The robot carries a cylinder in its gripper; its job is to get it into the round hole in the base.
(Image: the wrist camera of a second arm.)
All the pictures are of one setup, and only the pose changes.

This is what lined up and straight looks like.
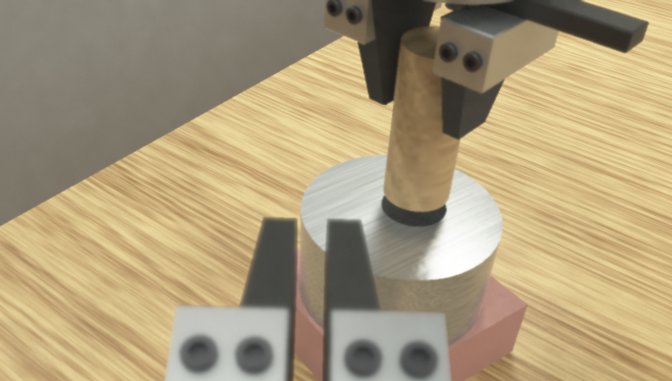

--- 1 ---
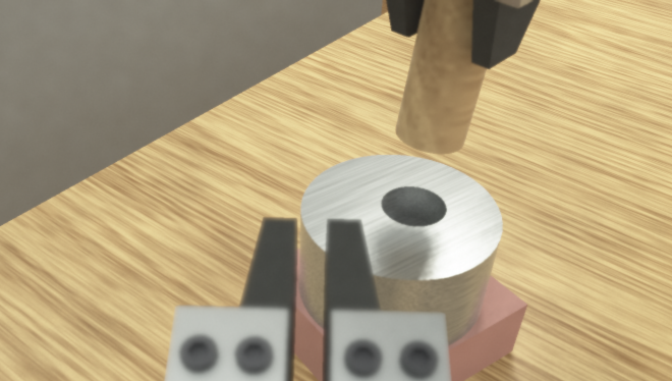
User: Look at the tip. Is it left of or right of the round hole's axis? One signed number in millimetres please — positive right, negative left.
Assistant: 1.6

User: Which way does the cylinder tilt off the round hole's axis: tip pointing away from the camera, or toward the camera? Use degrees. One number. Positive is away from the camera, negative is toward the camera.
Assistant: -3

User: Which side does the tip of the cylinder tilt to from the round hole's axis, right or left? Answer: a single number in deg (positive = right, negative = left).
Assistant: -5

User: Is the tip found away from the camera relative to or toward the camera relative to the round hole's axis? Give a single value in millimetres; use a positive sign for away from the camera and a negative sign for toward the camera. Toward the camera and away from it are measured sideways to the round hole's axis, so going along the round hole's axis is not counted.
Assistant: 1.5

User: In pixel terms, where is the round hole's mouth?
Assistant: (413, 205)

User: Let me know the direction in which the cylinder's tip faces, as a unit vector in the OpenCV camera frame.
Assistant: [-0.12, 0.78, 0.62]

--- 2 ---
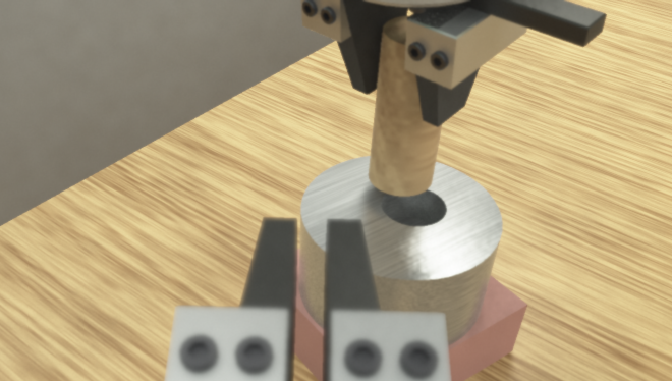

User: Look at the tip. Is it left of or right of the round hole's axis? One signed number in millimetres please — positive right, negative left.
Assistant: -6.7

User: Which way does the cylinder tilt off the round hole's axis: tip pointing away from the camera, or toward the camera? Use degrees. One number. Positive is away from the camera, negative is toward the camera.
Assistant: 0

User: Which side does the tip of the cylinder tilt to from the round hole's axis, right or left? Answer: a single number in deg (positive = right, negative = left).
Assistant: 0

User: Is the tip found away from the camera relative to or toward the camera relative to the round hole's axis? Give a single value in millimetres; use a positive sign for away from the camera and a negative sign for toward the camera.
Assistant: 9.3

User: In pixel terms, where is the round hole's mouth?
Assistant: (413, 205)

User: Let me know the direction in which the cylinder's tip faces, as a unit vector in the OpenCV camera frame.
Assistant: [-0.02, 0.76, 0.65]

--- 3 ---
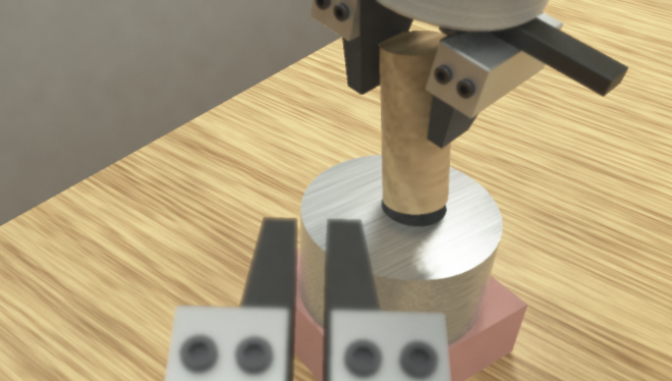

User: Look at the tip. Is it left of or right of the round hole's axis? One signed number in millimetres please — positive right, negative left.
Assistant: 0.0

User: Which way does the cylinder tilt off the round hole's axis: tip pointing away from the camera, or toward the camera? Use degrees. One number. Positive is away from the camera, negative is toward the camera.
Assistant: -5

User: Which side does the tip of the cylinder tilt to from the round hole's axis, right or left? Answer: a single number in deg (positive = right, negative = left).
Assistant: 7

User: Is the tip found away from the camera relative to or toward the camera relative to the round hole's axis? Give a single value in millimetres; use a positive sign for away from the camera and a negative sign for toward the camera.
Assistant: 0.0

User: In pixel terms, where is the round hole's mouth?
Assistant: (413, 205)

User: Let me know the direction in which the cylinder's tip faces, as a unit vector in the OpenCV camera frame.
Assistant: [0.08, 0.82, 0.56]

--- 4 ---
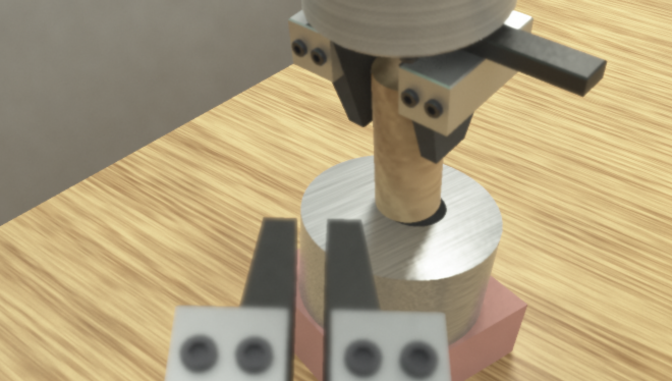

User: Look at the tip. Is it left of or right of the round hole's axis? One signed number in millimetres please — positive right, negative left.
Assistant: -2.7

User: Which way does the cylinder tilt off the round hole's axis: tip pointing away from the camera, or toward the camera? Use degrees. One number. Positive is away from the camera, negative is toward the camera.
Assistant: 9

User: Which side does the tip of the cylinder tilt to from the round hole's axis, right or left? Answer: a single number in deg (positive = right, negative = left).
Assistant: 5

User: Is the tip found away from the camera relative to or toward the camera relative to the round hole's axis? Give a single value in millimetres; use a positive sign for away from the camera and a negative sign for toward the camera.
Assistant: 0.8

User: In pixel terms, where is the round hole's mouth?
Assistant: (413, 205)

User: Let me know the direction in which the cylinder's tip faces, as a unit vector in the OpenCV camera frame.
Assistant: [0.10, 0.65, 0.75]

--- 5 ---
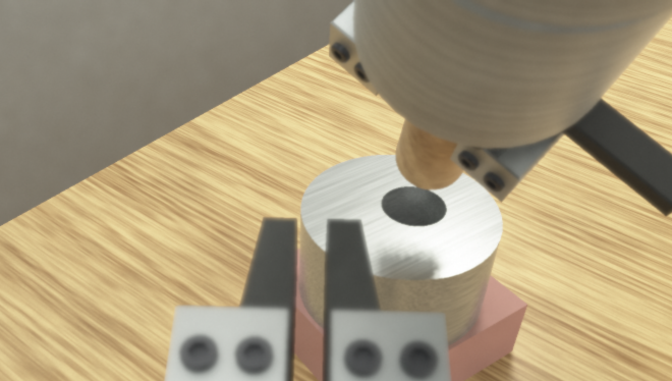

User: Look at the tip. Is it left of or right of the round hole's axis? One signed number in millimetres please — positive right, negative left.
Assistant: 3.1

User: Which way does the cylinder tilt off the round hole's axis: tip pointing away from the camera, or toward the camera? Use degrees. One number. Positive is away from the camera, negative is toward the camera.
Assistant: 34

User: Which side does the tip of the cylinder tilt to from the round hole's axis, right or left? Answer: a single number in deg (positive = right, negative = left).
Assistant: -5

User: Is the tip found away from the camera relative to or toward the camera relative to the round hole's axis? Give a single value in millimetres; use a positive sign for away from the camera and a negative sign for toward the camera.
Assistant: -6.5

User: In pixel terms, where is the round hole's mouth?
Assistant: (413, 205)

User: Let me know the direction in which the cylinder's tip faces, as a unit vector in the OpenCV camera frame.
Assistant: [0.01, 0.25, 0.97]

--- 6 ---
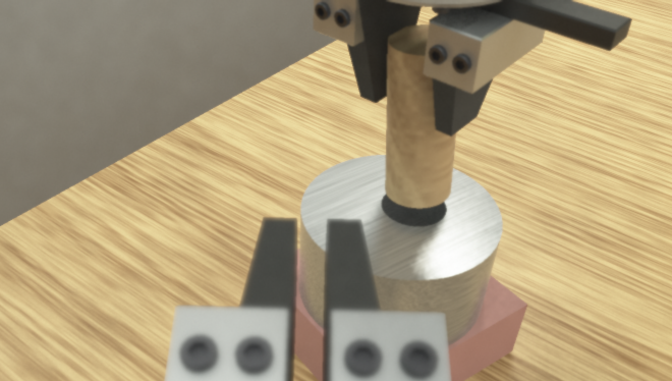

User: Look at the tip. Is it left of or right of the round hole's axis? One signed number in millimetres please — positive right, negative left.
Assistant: 0.4

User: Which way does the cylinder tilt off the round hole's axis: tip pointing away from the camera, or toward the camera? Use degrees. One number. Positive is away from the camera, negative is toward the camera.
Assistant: -1

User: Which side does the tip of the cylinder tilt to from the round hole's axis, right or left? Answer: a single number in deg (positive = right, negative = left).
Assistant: 5

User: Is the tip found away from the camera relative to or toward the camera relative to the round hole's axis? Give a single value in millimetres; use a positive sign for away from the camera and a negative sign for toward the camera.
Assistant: 3.1

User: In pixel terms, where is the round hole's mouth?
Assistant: (413, 205)

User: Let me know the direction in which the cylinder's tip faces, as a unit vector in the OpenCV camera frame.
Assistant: [0.06, 0.77, 0.63]

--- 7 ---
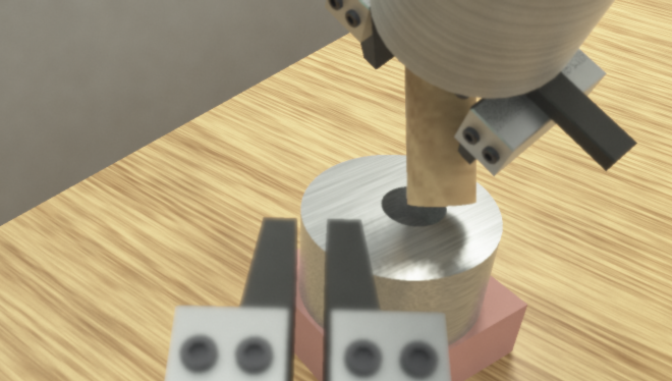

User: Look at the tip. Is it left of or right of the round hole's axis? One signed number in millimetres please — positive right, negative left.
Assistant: 9.8

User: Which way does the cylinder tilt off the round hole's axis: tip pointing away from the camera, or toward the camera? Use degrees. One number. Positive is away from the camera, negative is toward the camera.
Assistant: -30

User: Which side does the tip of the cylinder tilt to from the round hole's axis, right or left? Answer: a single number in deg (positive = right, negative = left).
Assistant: 11

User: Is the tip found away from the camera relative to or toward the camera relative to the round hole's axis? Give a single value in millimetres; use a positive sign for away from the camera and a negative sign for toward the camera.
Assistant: -7.7

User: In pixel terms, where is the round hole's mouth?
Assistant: (413, 205)

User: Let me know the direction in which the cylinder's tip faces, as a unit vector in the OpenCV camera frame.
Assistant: [0.04, 0.98, 0.17]
